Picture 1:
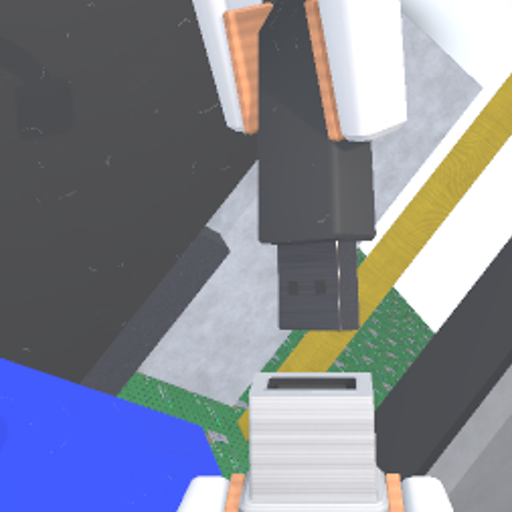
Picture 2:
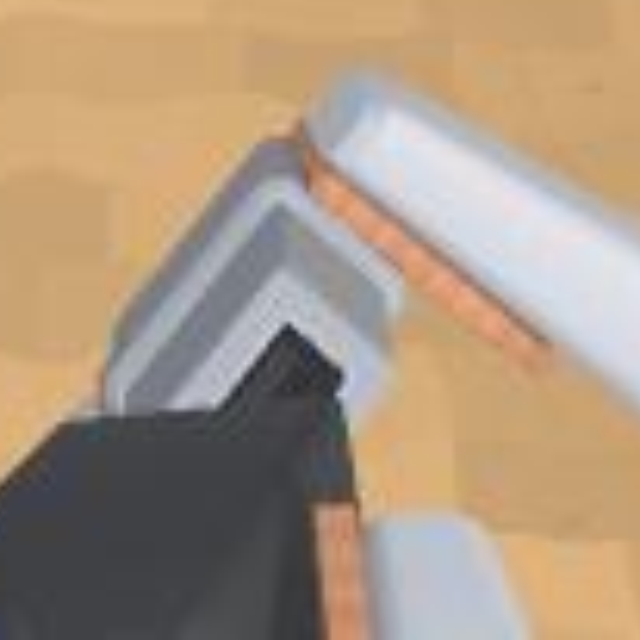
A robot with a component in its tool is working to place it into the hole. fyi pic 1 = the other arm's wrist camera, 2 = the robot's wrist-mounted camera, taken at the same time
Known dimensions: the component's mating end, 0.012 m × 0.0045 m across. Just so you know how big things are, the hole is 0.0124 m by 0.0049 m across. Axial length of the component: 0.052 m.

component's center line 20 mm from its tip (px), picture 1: [314, 187]
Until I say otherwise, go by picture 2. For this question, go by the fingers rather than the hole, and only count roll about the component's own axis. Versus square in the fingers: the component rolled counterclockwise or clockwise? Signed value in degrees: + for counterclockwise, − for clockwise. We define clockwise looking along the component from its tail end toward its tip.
7.0
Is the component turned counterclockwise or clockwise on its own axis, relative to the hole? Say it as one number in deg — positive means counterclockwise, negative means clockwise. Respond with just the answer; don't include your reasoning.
-40.1
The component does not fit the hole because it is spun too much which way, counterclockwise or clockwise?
clockwise
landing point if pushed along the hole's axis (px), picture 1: [319, 380]
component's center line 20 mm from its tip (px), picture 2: [177, 551]
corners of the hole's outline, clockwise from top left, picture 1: [269, 377], [355, 377], [356, 390], [265, 390]
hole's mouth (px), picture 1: [311, 383]
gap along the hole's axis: 6.9 mm
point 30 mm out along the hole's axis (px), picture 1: [306, 165]
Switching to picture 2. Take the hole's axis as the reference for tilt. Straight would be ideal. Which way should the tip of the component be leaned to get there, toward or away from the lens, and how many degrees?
Toward the lens, 7.7°
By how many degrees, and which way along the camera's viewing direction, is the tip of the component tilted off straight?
7.7° away from the camera
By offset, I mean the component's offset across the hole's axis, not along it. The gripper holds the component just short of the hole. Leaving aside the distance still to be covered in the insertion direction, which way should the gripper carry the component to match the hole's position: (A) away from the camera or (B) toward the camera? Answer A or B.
A
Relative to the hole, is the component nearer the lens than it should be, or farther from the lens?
Nearer
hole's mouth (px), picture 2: [254, 427]
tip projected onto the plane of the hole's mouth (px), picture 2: [249, 399]
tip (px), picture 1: [318, 329]
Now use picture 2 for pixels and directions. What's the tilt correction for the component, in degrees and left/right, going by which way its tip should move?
10.1° left
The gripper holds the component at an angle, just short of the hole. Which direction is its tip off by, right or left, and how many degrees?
Right, 10.1 degrees
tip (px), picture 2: [248, 447]
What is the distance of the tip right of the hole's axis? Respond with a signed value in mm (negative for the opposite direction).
-0.3
